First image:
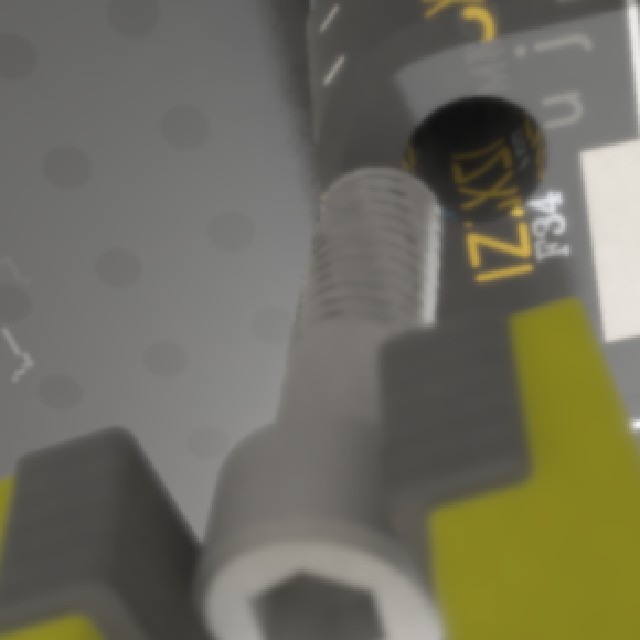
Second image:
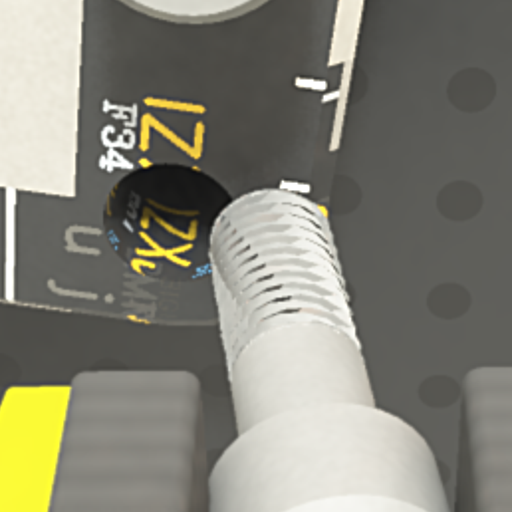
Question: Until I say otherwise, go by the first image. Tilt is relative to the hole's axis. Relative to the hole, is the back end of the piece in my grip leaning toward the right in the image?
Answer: No
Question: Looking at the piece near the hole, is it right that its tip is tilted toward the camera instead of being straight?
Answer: Yes
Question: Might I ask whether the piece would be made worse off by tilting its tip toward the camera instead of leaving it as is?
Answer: Yes
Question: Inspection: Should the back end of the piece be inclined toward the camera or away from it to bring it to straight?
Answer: The back end should be inclined 2.3° toward the camera.
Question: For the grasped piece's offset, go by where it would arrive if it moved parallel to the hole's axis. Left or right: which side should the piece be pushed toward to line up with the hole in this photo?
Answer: right
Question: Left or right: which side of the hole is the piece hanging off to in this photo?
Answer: left
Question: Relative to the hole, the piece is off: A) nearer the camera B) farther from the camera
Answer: B
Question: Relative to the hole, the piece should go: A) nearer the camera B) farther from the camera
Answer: A
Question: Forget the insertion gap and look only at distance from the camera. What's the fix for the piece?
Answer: Move it toward the camera.
